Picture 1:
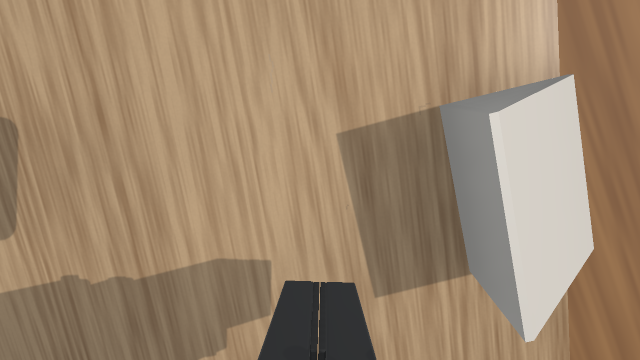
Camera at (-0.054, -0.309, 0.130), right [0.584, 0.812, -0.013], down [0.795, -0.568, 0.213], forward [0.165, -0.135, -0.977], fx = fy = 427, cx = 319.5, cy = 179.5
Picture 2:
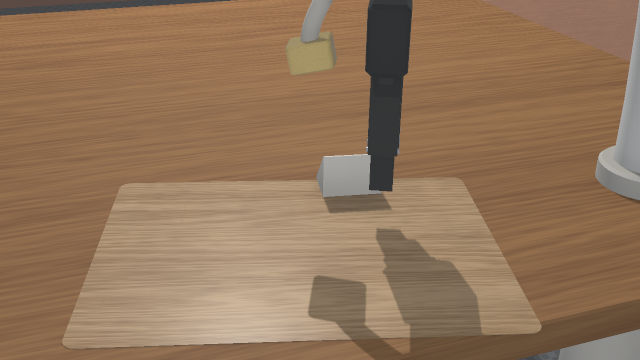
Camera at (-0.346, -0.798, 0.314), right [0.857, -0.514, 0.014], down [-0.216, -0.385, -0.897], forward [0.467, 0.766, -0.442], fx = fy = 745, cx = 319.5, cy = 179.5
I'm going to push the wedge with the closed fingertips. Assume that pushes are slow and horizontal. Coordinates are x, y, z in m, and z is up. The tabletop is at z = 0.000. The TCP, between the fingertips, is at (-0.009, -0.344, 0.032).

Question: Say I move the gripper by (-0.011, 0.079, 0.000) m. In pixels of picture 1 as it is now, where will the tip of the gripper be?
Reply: (576, 96)

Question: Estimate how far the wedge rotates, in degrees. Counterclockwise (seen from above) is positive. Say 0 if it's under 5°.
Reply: -42

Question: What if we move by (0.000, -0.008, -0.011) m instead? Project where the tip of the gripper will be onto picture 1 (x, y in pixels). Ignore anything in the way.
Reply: (297, 311)

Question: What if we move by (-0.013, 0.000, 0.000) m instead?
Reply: (288, 277)

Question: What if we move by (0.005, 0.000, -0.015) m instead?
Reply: (330, 303)
